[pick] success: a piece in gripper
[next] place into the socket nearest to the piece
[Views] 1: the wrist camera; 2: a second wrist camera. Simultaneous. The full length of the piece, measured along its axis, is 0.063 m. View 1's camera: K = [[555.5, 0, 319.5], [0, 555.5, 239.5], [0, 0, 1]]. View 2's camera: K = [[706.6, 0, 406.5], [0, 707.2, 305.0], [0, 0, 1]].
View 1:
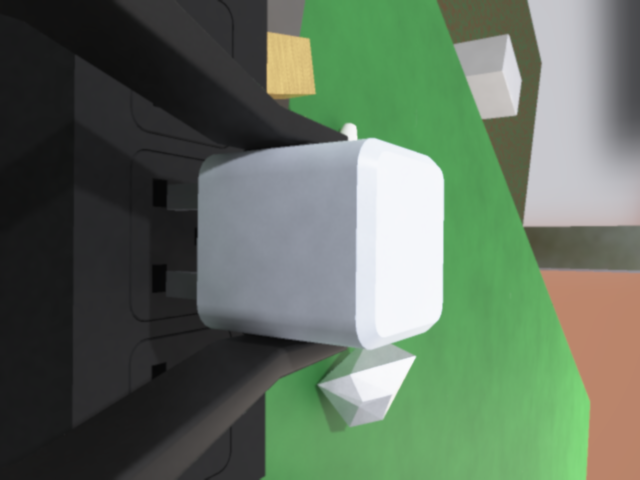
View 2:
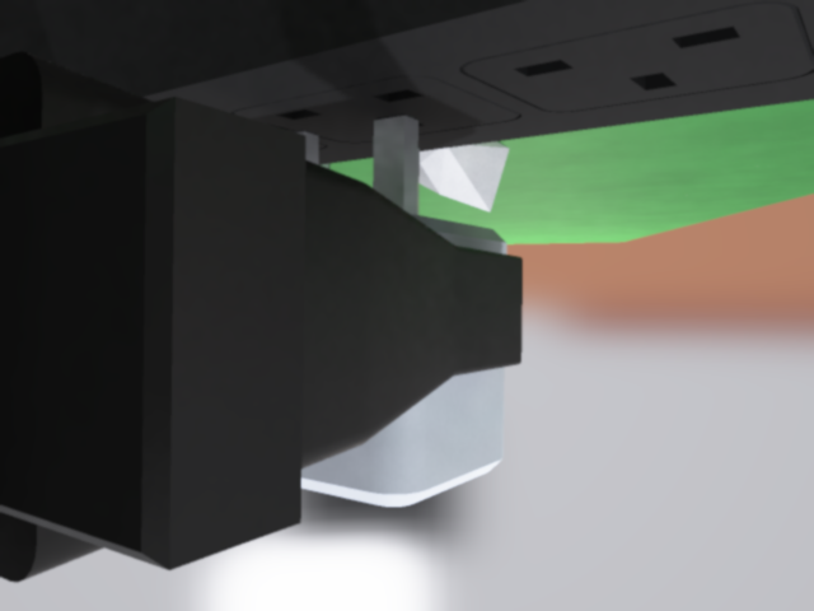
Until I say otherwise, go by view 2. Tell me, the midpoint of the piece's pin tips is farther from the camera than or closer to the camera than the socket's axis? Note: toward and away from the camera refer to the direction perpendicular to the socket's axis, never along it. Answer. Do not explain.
farther

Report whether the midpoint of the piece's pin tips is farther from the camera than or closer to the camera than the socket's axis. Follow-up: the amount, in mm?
farther, 2 mm

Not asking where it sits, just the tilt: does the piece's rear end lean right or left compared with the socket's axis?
left

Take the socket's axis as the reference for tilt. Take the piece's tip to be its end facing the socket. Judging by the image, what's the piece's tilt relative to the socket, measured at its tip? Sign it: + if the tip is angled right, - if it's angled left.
2°

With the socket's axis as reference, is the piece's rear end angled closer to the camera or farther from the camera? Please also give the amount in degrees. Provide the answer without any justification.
closer, 1°
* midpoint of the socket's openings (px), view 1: (186, 236)
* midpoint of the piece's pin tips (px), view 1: (198, 240)
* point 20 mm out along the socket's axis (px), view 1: (243, 236)
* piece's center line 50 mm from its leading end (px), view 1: (359, 243)
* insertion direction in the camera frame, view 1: [-0.85, 0.00, 0.52]
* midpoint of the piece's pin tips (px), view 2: (377, 136)
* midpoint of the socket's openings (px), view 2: (378, 115)
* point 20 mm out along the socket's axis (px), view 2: (380, 224)
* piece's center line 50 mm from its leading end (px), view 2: (373, 403)
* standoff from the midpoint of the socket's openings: 3 mm
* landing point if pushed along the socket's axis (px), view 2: (376, 117)
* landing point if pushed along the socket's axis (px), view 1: (189, 240)

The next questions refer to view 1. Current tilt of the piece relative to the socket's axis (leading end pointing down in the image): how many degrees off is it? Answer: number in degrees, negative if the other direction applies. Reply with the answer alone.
0
